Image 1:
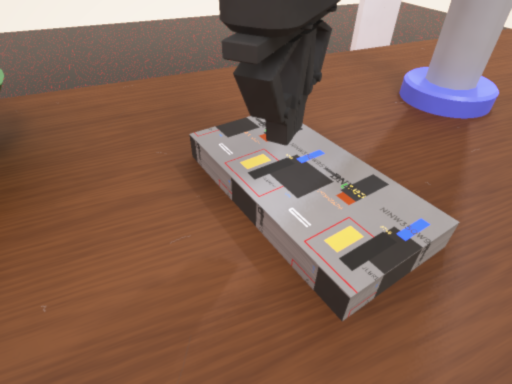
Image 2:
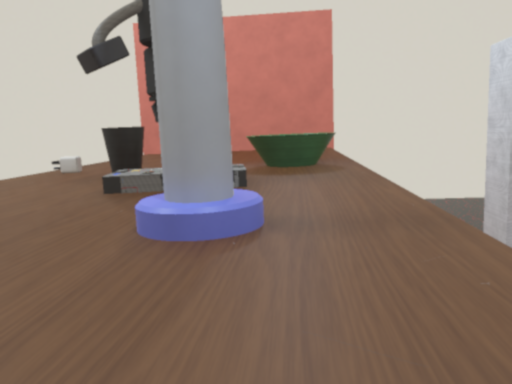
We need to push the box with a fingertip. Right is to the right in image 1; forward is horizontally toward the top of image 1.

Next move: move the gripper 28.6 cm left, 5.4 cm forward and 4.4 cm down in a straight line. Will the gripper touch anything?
Yes
